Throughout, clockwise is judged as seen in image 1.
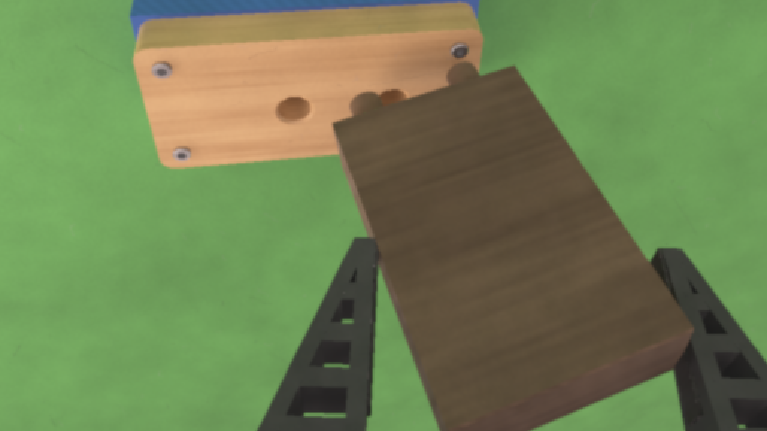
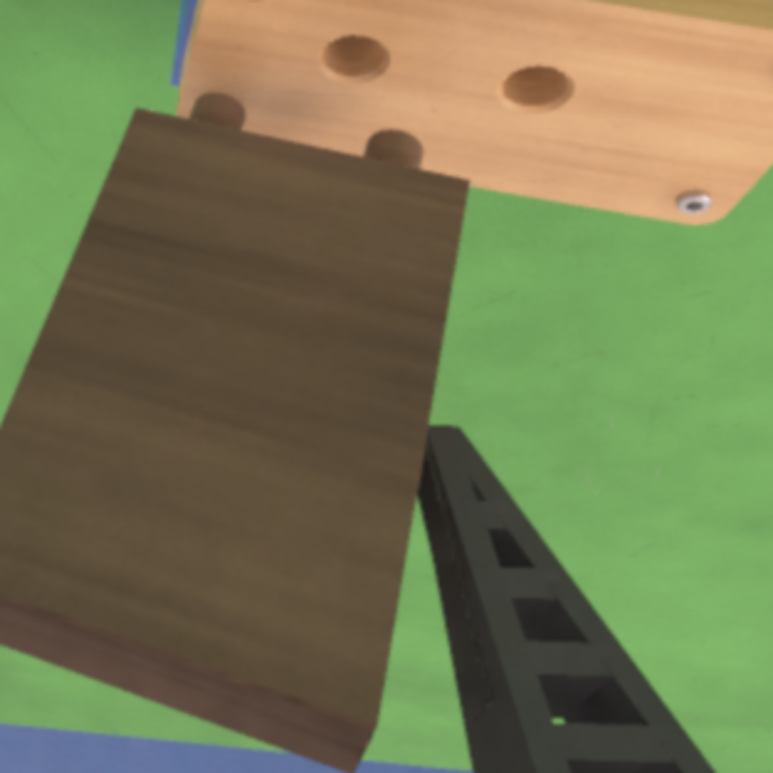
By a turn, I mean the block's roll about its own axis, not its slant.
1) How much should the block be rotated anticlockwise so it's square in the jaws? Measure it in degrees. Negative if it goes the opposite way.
-8

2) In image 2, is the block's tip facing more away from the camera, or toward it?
away
